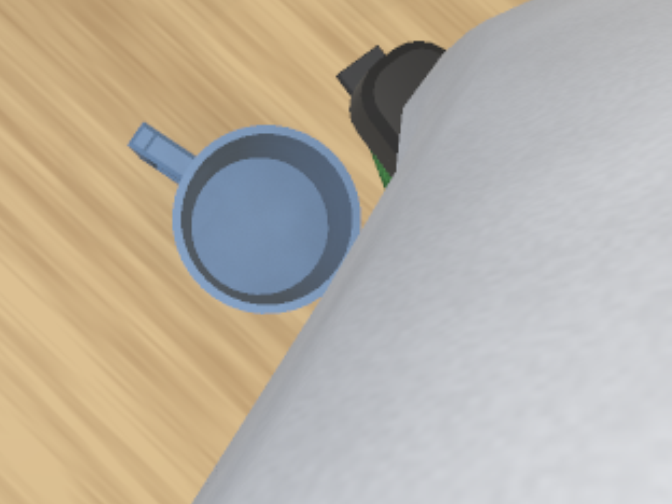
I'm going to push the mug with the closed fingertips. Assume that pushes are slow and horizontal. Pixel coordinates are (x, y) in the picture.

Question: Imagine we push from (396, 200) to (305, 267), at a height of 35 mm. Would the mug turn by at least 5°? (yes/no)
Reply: yes
